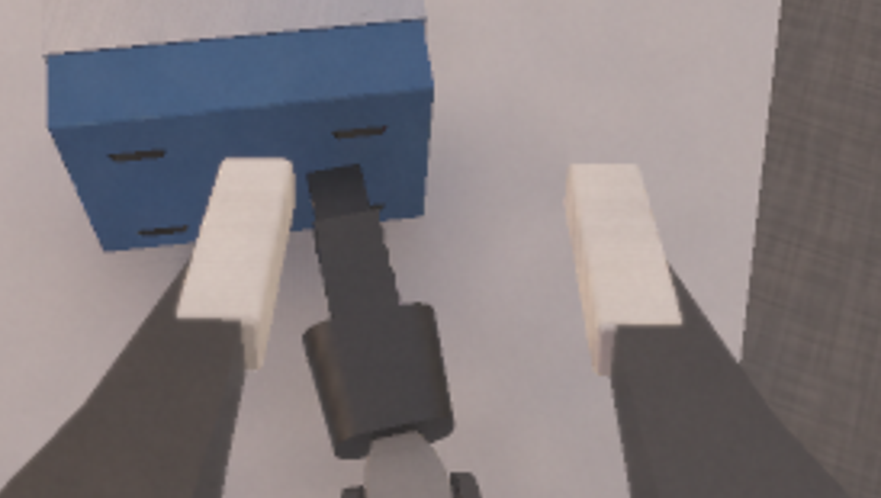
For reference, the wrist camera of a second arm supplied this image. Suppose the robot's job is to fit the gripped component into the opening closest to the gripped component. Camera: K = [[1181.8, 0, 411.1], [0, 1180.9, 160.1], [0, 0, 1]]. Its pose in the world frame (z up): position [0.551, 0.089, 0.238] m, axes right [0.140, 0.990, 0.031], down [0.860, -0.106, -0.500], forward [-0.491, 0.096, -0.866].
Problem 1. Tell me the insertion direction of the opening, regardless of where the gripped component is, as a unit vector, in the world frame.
[-1.00, 0.00, 0.00]
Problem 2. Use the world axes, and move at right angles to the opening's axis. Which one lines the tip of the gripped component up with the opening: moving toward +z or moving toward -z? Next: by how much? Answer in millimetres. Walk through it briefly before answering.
Move to the right ≈ 6.2 mm, along [0.00, 1.00, 0.05]
Move further from the camera ≈ -4.3 mm, along [0.00, 0.05, -1.00]
z: 6.2 × 0.05 + -4.3 × -1.0 = 4.6 mm
So: +z, 4.6 mm
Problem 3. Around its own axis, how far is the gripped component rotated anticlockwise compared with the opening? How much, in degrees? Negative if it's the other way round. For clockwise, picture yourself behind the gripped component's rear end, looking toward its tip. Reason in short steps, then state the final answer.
Across its tip, its midline runs from (307, 176) to (358, 167)
Matched to the opening, that would run from (307, 176) to (358, 167)
So it's rolled about 0°
So: 0
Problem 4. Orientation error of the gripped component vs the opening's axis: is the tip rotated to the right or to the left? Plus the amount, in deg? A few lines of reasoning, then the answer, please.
Tip at (332, 172)
50 mm back along its center line: (387, 407)
If it were straight, that would be at (363, 418)
The difference has a component of 25.3 px to the right
At about 5.74 px/mm, that's 25.3 / 5.74 = 4.4 mm
Its rear end leans asin(4.4 / 50) = 5° that way, so its tip points to the left
So: Left, 5 degrees
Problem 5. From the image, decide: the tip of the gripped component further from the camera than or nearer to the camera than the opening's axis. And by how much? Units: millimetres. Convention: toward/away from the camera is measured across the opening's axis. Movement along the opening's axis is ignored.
Further, 4.3 mm
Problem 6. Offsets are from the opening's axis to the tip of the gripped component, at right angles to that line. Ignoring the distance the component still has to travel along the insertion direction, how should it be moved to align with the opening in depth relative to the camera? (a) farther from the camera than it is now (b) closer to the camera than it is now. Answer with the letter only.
b
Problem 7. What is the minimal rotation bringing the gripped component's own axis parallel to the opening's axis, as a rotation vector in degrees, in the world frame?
[0, 4, -5]
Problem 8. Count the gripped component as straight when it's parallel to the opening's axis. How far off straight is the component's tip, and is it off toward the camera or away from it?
3°, away from the camera
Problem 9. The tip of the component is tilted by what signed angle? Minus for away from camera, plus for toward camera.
-3°
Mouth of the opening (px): (359, 132)
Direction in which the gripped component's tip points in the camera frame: [-0.23, -0.81, 0.54]
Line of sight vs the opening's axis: 59 degrees
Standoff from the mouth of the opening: 5.5 mm
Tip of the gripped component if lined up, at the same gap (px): (363, 156)
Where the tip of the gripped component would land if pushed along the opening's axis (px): (329, 147)
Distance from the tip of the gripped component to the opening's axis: 7.6 mm
